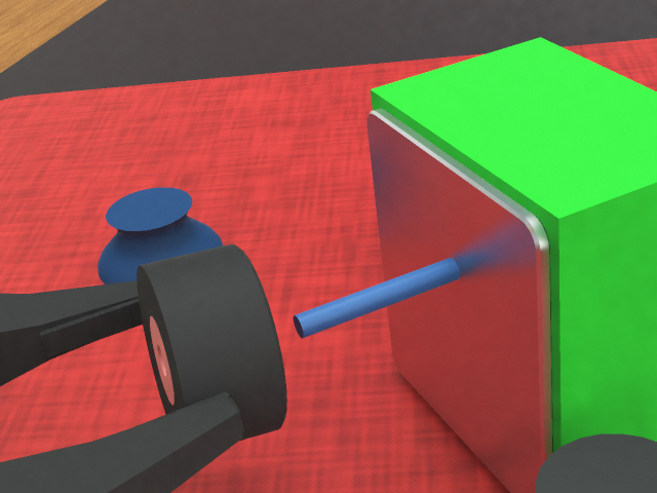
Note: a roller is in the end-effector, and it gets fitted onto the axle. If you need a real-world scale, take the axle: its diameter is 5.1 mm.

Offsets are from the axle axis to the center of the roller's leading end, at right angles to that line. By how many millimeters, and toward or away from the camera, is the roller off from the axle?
8.0 mm away from the camera.

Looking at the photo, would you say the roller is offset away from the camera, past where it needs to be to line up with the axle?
Yes

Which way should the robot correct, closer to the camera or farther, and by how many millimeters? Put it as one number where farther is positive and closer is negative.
-8.0 mm

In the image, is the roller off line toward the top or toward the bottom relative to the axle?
Toward the top

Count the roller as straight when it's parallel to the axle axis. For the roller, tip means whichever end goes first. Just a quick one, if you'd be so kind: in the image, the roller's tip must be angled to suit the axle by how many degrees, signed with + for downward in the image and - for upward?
-5.8°

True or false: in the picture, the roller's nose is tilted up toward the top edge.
False

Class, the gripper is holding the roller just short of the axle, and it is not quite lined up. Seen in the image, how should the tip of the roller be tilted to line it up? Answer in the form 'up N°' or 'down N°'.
up 5.8°
